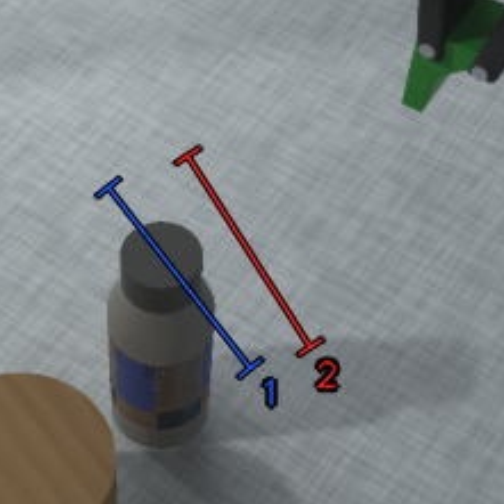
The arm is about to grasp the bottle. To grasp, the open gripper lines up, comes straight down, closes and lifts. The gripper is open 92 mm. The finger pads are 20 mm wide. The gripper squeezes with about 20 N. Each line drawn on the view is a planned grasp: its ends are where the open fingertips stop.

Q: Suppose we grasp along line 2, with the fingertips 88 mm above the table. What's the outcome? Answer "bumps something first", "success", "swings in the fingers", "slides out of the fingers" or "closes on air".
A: closes on air
